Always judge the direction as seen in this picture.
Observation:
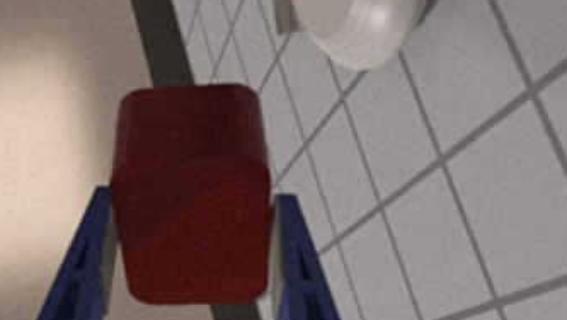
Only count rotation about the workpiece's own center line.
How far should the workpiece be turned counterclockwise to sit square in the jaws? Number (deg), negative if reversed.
-5

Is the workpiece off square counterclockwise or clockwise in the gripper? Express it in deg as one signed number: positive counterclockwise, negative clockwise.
5

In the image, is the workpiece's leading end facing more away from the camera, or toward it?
Away
